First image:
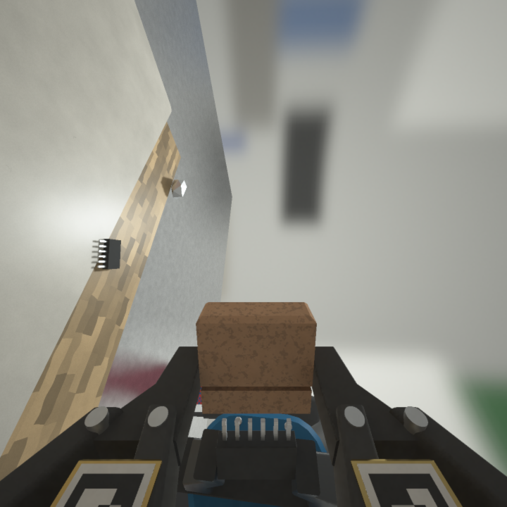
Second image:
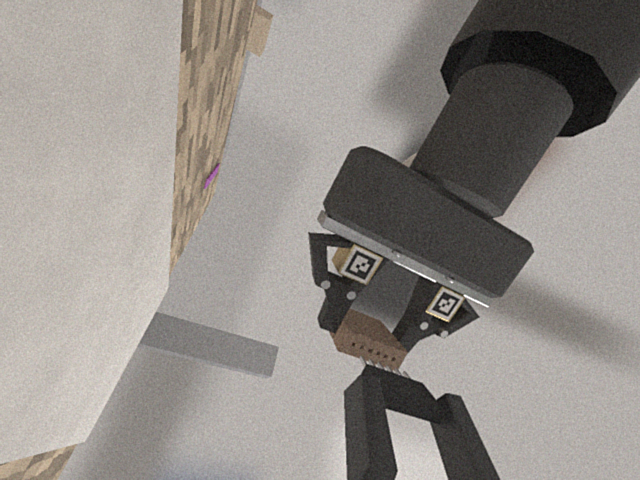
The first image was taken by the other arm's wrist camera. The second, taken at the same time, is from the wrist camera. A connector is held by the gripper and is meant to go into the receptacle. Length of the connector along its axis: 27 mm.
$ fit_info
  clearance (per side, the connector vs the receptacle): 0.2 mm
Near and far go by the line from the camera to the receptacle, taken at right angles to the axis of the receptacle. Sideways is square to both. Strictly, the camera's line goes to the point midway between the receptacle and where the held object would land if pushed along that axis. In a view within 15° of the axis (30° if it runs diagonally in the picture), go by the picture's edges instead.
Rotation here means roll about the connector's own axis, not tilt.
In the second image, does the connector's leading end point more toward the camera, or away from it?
Away
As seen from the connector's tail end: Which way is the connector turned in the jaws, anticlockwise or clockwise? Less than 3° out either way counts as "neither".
Clockwise
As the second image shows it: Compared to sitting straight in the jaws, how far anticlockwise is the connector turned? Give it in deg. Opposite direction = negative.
-6
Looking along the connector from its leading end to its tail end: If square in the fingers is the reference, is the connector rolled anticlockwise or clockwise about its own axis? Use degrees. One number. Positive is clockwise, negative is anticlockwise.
-6
